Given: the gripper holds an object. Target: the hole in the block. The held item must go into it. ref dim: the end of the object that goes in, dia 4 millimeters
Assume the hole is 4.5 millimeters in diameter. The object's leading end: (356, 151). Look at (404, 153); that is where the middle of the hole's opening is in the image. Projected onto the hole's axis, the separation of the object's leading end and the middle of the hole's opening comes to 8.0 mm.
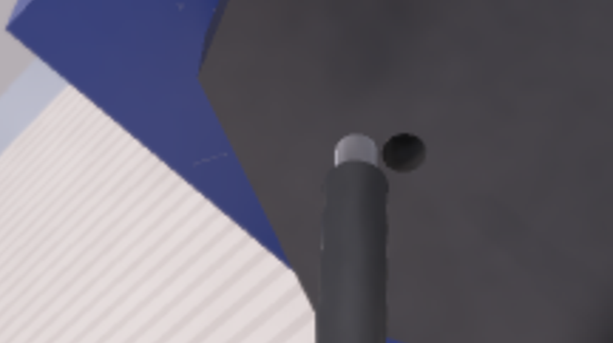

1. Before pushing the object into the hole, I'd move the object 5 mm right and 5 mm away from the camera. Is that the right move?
No. Tilt the object's rear end 2° toward the camera, pivoting on its tip. Then make that move, and guide it straight in.
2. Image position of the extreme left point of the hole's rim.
(382, 154)
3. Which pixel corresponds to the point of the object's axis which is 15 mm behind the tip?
(353, 250)
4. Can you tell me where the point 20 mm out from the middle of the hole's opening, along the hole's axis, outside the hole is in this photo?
(410, 271)
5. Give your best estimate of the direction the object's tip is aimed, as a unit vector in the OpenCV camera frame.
[0.03, -0.72, 0.69]
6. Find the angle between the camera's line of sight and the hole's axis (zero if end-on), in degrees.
31
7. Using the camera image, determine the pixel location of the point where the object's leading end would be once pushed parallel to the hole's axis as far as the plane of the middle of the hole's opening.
(356, 108)
